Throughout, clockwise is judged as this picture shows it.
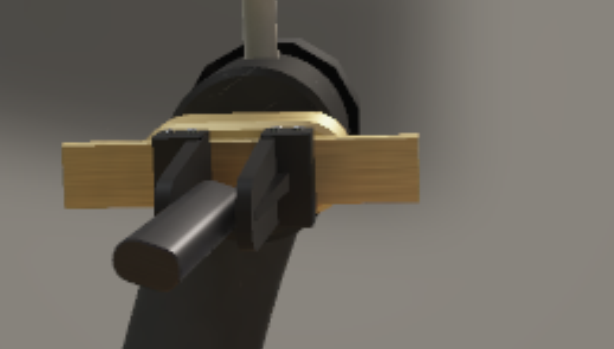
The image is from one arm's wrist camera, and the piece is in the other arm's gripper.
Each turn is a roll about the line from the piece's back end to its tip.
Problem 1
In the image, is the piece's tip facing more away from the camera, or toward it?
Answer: Toward
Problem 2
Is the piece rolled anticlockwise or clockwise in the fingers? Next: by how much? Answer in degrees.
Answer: Clockwise, 19°
